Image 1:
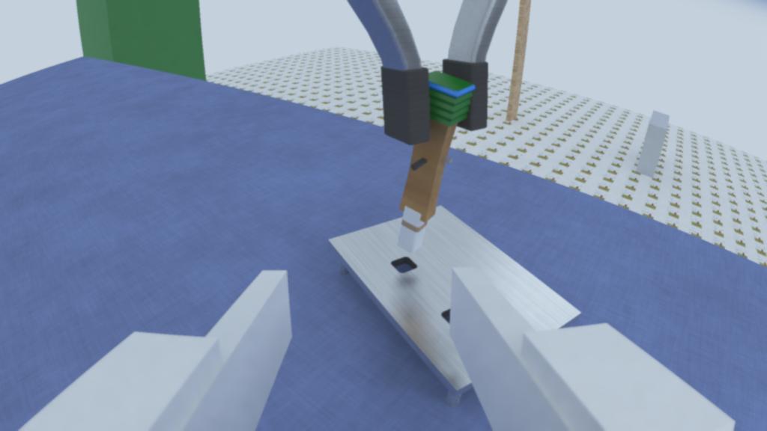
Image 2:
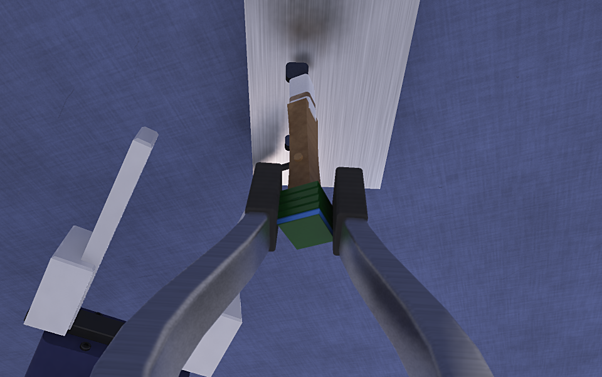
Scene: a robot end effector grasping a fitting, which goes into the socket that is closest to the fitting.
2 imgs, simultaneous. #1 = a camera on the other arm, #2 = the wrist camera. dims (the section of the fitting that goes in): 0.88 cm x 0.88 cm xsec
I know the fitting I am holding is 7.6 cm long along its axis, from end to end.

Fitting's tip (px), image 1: x=409, y=245
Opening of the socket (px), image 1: x=404, y=264
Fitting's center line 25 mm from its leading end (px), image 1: x=419, y=199
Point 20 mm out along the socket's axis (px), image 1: x=406, y=228
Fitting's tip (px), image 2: x=301, y=83
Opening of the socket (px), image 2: x=296, y=73
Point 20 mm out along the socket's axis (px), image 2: x=295, y=96
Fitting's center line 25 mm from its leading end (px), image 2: x=303, y=123
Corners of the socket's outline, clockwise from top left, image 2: x=285, y=61, x=308, y=62, x=307, y=83, x=285, y=82
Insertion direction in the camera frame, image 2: [0.02, -0.68, 0.73]
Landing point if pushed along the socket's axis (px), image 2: x=302, y=72
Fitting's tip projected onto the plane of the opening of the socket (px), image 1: x=407, y=262
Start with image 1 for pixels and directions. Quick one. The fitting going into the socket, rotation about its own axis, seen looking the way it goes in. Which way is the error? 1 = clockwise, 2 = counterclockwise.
2
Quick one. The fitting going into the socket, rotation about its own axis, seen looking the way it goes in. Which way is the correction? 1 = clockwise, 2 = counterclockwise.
1
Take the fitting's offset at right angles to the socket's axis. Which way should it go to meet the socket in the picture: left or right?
Left
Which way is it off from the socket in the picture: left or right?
Right
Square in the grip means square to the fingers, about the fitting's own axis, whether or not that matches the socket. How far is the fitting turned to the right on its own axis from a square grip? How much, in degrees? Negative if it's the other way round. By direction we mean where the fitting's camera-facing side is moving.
23
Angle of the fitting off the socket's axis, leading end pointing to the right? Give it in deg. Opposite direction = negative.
-7
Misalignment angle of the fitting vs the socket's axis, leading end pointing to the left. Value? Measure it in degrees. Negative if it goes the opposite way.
7
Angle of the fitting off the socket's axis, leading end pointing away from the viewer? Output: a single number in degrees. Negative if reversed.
5
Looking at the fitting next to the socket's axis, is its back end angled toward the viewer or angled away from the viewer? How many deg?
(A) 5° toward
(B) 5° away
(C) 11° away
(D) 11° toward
A
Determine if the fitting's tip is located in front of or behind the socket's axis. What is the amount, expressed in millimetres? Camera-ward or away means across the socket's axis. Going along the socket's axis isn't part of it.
2 mm behind
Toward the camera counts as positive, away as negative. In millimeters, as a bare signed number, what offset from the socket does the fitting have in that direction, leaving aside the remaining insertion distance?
-2
